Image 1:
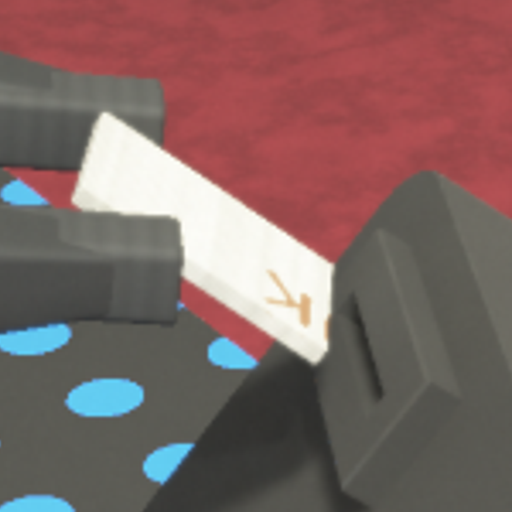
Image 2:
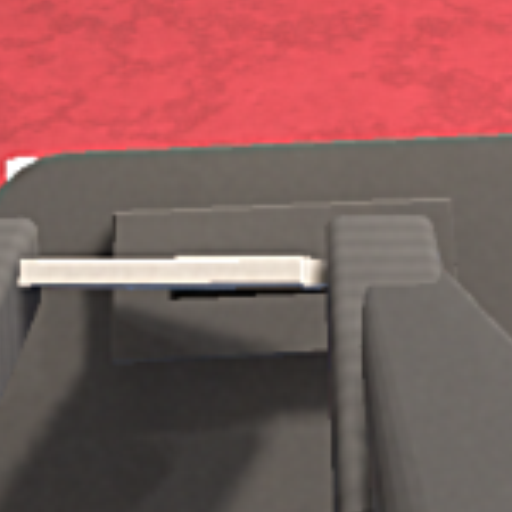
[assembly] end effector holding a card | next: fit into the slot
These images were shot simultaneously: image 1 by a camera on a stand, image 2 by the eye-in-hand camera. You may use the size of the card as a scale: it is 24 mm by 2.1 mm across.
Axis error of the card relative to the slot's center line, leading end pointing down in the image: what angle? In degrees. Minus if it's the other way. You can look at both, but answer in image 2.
-0.7
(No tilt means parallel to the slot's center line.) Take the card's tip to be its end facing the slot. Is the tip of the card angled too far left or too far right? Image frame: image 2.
Too far right
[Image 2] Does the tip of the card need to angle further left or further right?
Further left
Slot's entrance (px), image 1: [359, 352]
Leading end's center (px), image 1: [325, 314]
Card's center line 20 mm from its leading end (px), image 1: [178, 215]
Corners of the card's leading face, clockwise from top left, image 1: [333, 266], [327, 351], [316, 365], [323, 279]
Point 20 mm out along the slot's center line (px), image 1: [213, 264]
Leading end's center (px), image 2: [240, 278]
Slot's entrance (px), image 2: [284, 278]
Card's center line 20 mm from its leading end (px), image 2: [193, 274]
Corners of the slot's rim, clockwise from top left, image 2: [168, 267], [399, 257], [401, 289], [169, 300]
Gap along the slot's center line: 0.4 cm
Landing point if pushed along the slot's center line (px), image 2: [242, 279]
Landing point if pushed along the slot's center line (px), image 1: [354, 331]
